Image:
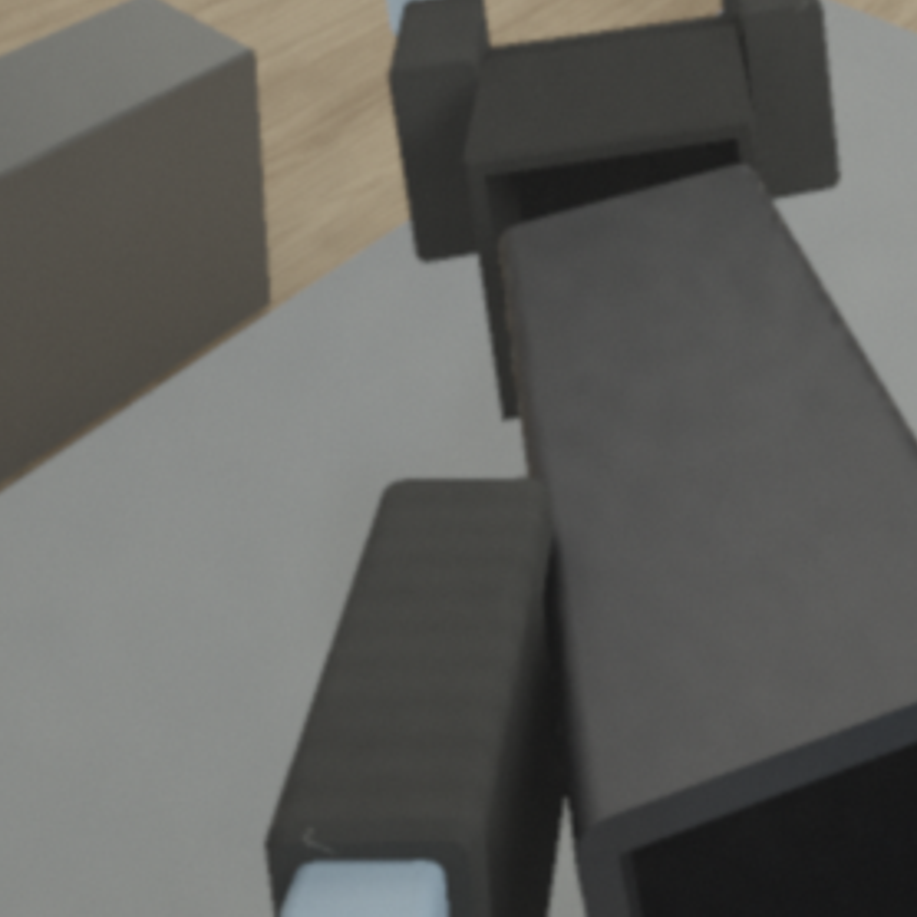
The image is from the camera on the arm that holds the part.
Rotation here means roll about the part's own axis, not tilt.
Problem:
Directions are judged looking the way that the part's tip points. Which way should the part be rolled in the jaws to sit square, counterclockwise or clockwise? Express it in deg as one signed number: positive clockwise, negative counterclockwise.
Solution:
10

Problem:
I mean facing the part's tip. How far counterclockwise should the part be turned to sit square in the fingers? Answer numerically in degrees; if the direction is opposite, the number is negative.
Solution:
10
